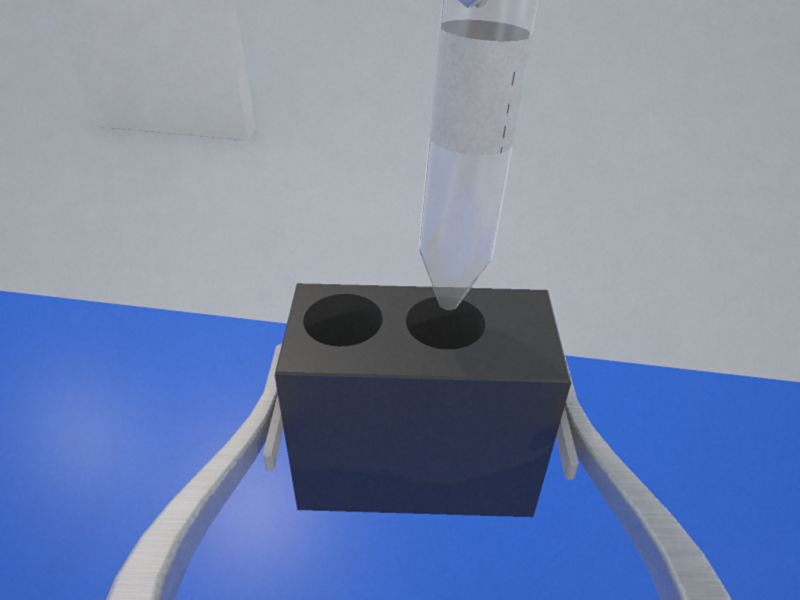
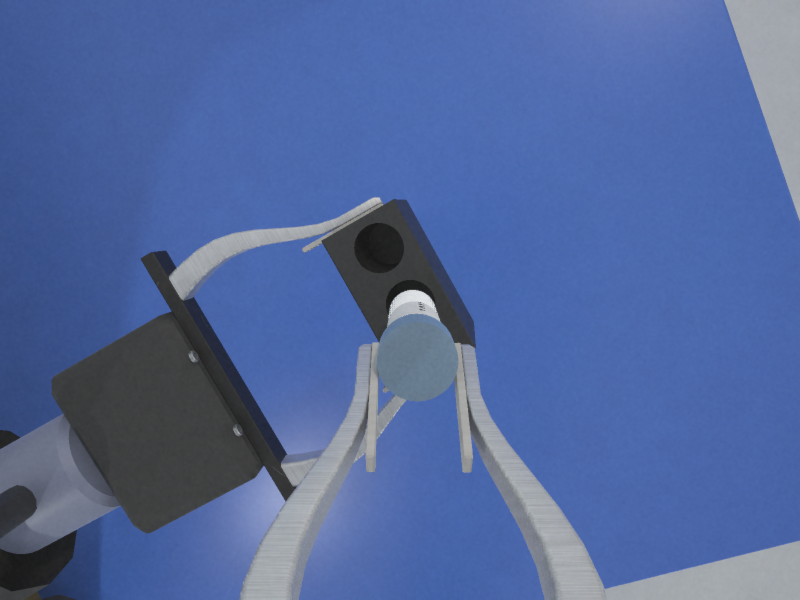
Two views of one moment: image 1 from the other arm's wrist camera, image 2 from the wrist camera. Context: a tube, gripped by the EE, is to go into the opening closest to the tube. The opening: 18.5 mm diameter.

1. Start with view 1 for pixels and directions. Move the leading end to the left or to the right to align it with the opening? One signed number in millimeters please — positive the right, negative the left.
-0.3
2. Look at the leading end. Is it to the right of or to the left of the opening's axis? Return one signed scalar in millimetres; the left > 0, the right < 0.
-0.3
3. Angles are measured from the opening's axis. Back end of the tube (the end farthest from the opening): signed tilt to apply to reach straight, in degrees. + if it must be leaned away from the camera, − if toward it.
-5°
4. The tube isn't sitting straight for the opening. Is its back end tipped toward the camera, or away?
Away
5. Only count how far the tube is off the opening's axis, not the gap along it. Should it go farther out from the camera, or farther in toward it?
Farther in toward the camera, 0.8 mm.
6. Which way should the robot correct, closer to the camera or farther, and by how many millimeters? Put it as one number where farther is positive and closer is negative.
-0.8 mm
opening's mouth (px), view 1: [445, 321]
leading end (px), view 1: [448, 304]
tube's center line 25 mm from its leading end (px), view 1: [461, 206]
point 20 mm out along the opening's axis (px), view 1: [451, 251]
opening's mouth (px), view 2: [410, 304]
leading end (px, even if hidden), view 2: [412, 306]
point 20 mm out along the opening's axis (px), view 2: [405, 314]
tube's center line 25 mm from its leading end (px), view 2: [413, 319]
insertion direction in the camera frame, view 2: [0.10, -0.15, 0.98]
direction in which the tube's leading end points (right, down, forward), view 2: [0.00, -0.16, 0.99]
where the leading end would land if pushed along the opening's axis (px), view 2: [413, 304]
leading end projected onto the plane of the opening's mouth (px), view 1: [447, 319]
